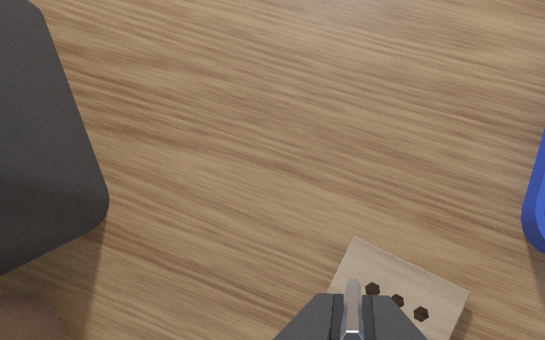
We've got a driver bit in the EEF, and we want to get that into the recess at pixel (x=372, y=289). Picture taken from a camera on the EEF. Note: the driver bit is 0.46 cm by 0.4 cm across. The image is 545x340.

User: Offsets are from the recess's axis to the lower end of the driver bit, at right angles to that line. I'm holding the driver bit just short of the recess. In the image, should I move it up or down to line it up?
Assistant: down

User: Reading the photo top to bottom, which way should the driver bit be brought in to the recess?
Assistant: Toward the bottom

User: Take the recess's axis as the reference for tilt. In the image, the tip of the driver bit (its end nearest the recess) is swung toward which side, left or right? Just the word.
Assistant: left

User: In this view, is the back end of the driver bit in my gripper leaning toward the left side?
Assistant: No

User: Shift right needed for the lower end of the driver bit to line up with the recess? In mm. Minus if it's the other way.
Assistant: 6

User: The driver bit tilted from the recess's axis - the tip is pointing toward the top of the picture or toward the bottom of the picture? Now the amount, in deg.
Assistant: Up, 8.0°

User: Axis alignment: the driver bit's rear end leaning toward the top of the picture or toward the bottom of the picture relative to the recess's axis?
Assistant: Down
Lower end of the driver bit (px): (353,284)
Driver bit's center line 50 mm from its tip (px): (352,332)
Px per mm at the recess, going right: 3.2

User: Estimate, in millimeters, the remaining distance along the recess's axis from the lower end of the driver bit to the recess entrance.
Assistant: Unclear from nearly end-on: about 2 to 18 mm. A side view would help.
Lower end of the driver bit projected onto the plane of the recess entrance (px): (354,283)
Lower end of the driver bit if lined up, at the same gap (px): (372,291)
